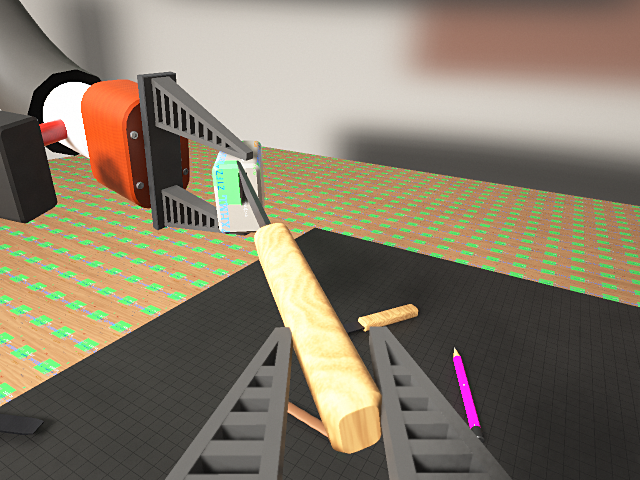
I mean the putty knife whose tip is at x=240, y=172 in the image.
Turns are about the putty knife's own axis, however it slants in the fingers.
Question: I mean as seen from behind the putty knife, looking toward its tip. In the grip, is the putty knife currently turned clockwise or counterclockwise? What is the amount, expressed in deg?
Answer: 8 degrees counterclockwise
